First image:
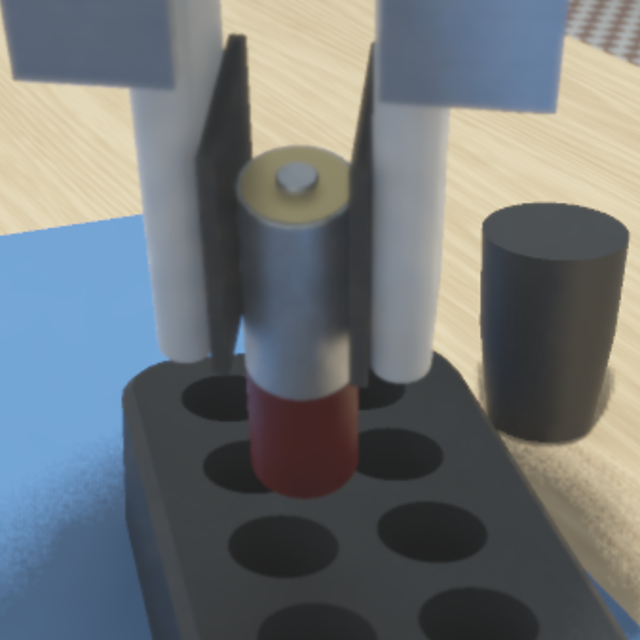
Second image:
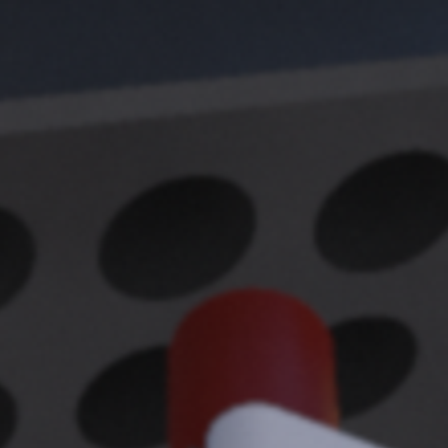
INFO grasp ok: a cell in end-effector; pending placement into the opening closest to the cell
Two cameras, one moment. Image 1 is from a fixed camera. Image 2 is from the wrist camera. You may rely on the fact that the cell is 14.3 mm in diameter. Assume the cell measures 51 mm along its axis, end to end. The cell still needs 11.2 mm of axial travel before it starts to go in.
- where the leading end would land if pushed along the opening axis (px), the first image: (303, 528)
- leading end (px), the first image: (304, 458)
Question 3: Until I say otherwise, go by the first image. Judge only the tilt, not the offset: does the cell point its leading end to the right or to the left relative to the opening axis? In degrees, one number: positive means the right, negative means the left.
2
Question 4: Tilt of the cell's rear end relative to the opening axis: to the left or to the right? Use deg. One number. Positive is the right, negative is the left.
-2
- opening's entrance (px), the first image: (283, 545)
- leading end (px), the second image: (250, 350)
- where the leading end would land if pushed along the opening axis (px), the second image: (210, 264)
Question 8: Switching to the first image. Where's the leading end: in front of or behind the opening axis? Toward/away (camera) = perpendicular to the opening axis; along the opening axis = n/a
behind
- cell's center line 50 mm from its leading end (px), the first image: (297, 183)
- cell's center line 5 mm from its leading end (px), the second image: (252, 386)
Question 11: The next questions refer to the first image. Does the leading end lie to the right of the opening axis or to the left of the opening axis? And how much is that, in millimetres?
right, 2.7 mm
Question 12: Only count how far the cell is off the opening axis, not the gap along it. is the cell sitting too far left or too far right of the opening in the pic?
too far right
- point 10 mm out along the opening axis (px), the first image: (283, 482)
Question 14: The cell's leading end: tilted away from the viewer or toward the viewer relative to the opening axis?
away
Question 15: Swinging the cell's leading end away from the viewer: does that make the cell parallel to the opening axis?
no
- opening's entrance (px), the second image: (177, 239)
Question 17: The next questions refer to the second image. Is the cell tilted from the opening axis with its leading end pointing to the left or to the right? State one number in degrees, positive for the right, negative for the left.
14
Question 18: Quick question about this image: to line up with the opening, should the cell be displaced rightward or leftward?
It should be displaced leftward.
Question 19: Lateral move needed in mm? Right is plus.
-1.7 mm
